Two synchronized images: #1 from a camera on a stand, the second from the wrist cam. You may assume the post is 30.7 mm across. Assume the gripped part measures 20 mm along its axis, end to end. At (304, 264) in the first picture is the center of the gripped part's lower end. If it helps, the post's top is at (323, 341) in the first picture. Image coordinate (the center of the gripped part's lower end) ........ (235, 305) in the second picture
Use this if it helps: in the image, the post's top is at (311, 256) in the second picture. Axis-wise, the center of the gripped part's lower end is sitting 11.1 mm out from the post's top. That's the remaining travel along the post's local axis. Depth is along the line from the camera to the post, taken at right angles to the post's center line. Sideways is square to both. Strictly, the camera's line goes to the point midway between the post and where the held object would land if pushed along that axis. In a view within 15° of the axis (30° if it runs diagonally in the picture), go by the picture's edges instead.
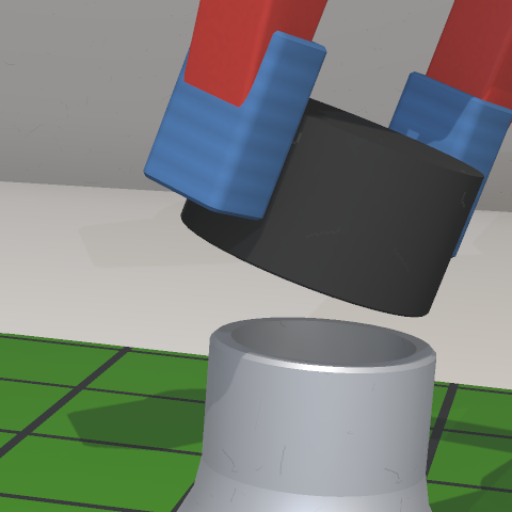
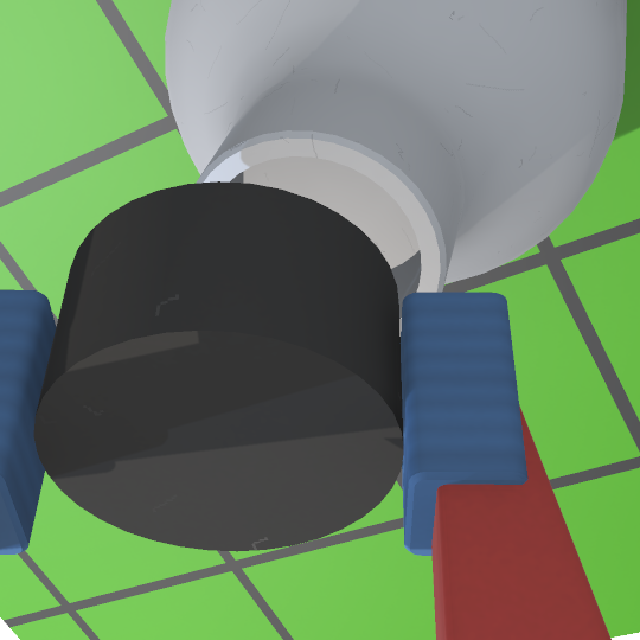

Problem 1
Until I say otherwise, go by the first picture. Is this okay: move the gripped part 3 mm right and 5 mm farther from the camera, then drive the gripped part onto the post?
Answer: No. Tilt the gripped part's rear end 17 deg left, pivoting on its leading end. Then make that move, and guide it straight on.
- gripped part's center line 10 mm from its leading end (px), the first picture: (332, 194)
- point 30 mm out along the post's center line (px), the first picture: (341, 119)
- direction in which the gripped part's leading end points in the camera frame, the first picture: [-0.36, 0.91, 0.18]
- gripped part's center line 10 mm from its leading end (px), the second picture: (228, 377)
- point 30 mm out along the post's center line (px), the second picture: (238, 422)
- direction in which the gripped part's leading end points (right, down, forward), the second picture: [0.00, -0.73, 0.68]
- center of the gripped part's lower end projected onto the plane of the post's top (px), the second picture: (262, 252)
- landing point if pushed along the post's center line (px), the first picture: (298, 346)
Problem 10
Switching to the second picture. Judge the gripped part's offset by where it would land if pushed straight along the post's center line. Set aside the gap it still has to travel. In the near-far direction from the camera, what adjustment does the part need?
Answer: Move it nearer the camera.
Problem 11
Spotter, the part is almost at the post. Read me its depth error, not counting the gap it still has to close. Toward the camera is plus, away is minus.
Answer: -2 mm
